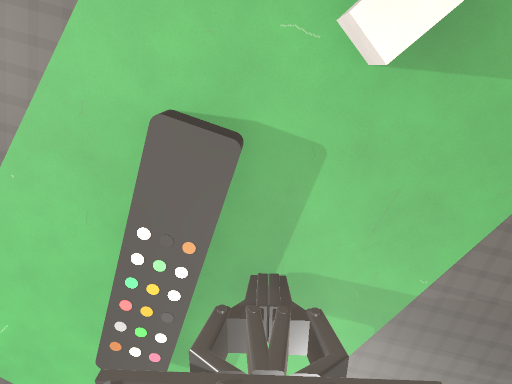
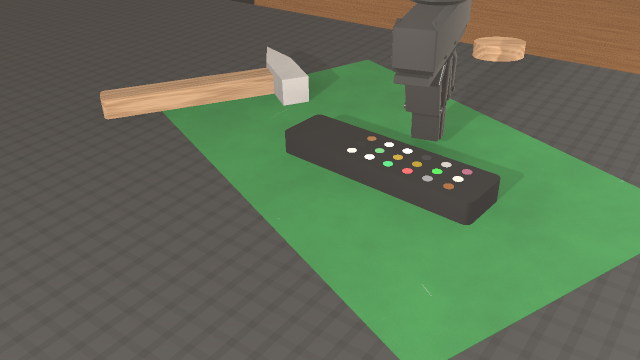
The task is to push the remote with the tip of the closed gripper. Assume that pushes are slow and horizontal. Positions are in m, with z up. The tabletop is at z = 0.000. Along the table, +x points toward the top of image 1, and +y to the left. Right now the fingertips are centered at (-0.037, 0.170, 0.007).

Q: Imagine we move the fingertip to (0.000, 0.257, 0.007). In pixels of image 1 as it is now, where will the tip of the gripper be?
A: (109, 229)

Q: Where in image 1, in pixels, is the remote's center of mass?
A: (162, 262)

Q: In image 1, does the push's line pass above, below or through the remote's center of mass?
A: Above it

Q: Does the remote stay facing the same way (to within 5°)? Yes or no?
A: No
